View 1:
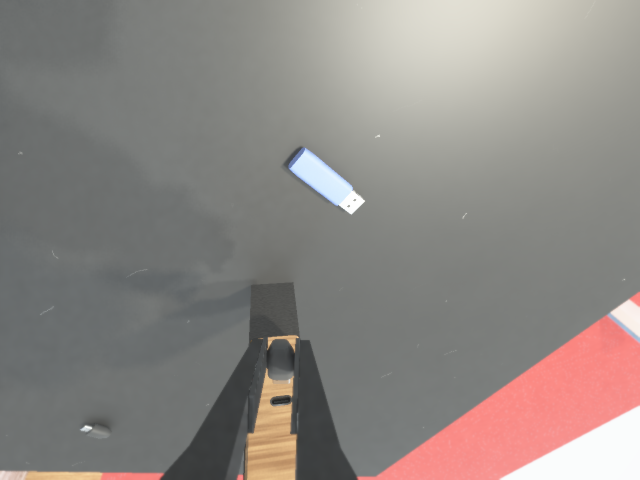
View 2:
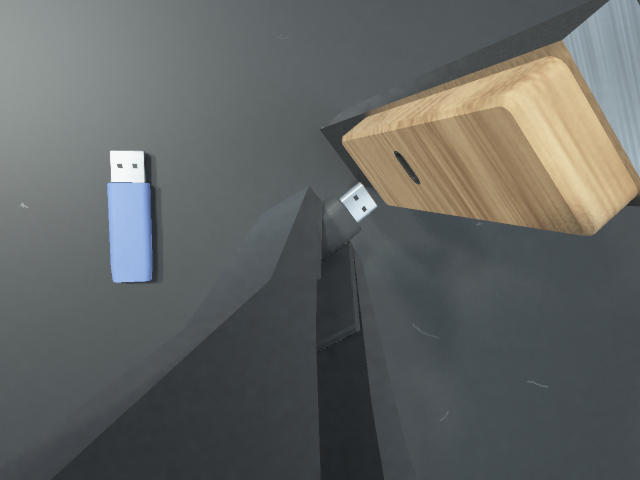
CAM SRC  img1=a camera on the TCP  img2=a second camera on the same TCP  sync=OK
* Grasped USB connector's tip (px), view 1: (281, 381)
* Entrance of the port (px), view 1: (281, 400)
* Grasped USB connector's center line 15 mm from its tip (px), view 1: (280, 360)
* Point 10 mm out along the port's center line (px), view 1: (280, 389)
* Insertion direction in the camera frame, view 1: [-0.06, 0.81, 0.58]
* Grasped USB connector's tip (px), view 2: (368, 194)
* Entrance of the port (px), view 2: (407, 167)
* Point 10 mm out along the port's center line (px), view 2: (376, 193)
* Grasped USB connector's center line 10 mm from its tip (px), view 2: (337, 219)
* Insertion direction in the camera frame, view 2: [0.76, -0.64, 0.11]
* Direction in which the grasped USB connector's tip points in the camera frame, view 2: [0.77, -0.63, 0.04]
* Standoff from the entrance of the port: 11.0 mm
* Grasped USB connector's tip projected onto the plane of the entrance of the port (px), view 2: (401, 166)
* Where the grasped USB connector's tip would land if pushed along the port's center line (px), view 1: (281, 394)
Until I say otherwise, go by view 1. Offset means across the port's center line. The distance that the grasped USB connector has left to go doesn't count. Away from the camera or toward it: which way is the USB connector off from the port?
away
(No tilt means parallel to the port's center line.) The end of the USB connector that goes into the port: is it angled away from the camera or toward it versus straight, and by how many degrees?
Toward the camera, 3.8°
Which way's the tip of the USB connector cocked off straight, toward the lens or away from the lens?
Toward
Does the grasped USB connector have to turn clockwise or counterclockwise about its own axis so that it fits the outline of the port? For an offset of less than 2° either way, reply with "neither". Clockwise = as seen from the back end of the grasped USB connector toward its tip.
Counterclockwise
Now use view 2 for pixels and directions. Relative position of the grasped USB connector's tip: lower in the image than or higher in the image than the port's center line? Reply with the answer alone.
Higher
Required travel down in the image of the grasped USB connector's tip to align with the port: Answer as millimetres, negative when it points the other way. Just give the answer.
+1.1
